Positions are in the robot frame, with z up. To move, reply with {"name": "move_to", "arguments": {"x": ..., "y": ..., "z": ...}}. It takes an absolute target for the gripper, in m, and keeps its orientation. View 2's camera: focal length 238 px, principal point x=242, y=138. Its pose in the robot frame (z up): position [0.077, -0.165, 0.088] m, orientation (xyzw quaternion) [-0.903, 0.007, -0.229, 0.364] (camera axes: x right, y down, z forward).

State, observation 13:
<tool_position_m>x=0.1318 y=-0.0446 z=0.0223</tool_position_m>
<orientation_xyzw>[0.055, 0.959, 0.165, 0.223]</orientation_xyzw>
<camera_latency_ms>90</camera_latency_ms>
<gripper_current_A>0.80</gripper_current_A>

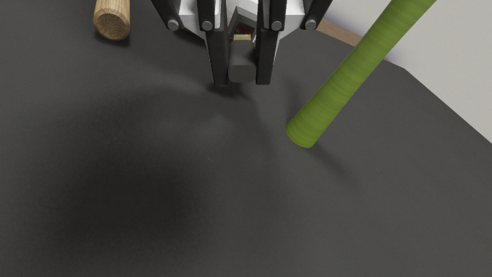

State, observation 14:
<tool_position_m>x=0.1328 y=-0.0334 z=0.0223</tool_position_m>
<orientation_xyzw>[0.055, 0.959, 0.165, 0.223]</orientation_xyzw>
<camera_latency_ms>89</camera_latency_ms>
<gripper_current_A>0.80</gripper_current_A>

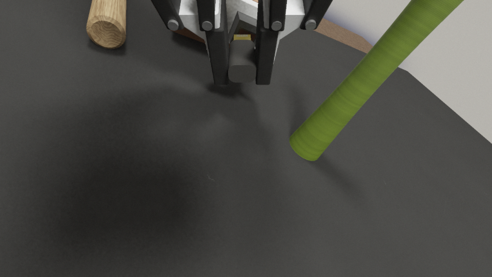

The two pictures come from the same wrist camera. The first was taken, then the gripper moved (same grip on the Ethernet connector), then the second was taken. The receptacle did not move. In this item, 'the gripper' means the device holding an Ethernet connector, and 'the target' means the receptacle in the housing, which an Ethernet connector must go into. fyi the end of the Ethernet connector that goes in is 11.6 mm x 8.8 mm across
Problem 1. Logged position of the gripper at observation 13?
x=0.1318 y=-0.0446 z=0.0223
